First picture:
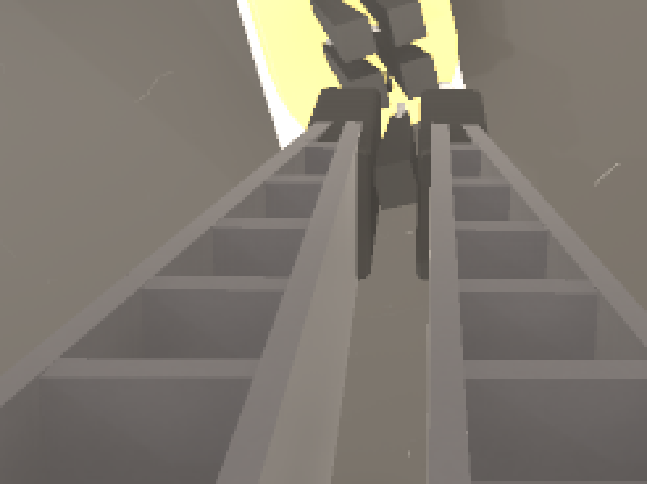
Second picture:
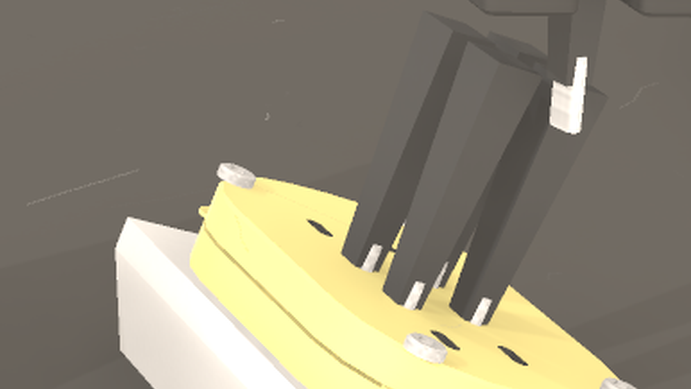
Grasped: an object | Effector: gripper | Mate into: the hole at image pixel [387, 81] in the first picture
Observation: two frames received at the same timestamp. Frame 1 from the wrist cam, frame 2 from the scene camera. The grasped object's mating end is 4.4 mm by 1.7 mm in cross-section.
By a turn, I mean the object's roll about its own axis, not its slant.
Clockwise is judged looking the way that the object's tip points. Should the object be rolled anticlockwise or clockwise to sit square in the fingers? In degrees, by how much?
Clockwise, 15°
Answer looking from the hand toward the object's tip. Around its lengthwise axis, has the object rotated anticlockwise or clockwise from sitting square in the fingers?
Anticlockwise
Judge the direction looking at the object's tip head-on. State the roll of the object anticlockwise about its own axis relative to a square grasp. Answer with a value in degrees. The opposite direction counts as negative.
-15
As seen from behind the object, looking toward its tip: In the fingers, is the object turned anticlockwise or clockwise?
Anticlockwise
